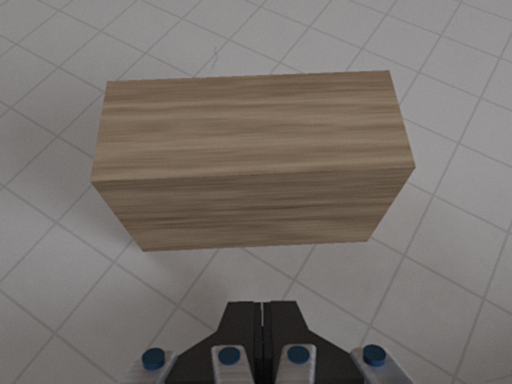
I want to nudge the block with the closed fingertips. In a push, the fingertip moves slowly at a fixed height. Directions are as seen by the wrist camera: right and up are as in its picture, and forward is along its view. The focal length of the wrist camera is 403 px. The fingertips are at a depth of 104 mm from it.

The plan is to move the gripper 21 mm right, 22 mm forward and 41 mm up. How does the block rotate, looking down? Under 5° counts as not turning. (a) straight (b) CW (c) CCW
c

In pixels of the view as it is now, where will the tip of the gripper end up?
(328, 180)

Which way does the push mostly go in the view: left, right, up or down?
up

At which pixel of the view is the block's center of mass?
(252, 170)

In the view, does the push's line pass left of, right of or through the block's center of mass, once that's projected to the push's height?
Right of it
